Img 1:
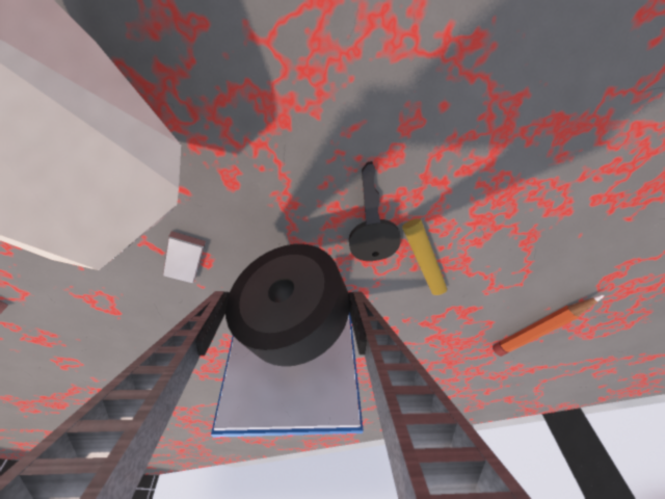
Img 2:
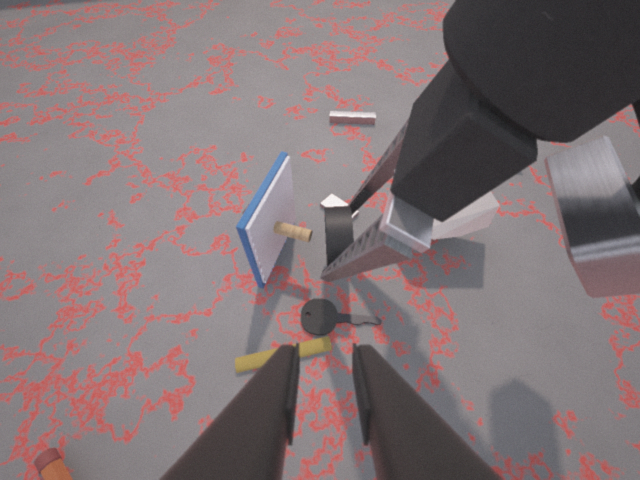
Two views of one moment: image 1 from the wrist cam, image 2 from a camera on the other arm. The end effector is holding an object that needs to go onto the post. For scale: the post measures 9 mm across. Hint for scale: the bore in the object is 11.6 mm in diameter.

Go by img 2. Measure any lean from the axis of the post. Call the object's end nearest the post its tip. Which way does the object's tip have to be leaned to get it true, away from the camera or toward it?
Away
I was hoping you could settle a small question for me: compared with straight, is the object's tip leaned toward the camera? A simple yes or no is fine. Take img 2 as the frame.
Yes
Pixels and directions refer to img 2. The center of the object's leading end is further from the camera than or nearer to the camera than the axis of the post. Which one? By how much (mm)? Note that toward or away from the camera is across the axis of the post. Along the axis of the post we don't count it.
further, 1.3 mm
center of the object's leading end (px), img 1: (296, 311)
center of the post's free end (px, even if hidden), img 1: (297, 327)
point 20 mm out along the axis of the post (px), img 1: (296, 303)
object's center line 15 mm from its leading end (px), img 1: (283, 293)
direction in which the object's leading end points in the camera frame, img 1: [0.29, 0.63, 0.73]
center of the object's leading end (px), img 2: (325, 241)
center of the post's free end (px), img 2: (310, 236)
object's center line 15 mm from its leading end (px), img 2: (346, 240)
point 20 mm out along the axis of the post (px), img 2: (337, 243)
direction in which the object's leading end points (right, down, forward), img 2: [-1.00, 0.05, 0.02]
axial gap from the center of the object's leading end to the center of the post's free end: 11.6 mm
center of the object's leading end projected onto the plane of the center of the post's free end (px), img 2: (310, 237)
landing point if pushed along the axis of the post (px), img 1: (297, 324)
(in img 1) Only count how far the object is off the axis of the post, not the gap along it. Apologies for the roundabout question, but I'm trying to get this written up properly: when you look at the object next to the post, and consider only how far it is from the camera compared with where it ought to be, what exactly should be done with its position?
Move it closer to the camera
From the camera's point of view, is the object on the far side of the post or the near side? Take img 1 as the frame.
The far side
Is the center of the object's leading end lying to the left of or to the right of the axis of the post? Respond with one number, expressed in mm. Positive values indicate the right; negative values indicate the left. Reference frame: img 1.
+0.2
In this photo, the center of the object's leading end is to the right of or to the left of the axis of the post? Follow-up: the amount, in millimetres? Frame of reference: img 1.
right, 0.2 mm
